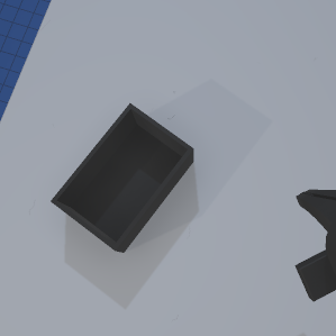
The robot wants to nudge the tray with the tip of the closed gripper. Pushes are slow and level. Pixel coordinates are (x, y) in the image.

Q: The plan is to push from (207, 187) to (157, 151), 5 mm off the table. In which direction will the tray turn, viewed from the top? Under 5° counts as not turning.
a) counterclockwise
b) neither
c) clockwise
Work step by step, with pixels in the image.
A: In the image, it goes mostly left.
The center of mass is at (127, 181).
The push's line passes above the center of mass.
Pushing left, above the center of mass, turns it counterclockwise.
Answer: a
